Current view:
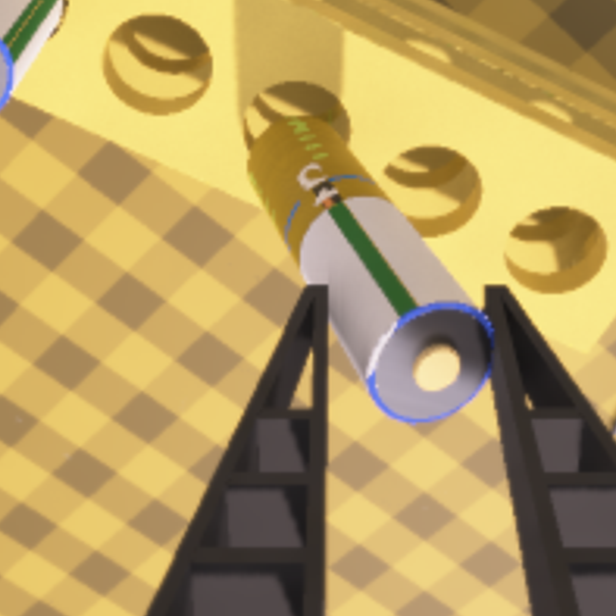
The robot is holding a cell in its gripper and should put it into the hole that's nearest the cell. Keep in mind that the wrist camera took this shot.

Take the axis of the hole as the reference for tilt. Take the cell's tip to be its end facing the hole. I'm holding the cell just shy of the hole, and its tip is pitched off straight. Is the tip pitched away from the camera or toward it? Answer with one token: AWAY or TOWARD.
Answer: AWAY

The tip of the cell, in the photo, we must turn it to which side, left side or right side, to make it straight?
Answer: right

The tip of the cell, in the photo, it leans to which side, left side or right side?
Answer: left

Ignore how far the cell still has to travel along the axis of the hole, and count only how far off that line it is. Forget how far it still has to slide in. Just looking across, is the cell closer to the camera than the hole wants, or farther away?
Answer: farther away

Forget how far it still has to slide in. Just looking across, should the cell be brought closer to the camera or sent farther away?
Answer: closer

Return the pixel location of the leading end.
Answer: (295, 160)

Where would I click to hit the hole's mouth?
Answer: (296, 130)

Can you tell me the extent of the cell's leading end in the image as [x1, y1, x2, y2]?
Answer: [246, 114, 342, 205]

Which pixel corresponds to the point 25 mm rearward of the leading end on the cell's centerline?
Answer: (337, 223)

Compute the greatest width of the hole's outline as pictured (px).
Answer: 109

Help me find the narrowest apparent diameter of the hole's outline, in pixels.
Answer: 96

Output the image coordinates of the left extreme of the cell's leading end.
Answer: (246, 163)

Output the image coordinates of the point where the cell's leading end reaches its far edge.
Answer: (292, 205)

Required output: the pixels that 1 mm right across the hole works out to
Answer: 5.4

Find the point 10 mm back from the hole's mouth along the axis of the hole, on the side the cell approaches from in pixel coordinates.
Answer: (294, 156)

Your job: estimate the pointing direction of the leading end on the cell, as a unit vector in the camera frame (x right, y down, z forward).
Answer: [-0.31, -0.31, 0.90]

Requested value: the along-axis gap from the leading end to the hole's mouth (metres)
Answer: 0.0040

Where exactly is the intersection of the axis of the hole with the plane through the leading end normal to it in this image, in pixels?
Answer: (296, 140)

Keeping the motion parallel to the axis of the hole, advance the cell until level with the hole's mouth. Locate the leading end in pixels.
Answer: (295, 150)

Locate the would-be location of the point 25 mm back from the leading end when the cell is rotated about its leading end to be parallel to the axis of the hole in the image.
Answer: (289, 235)
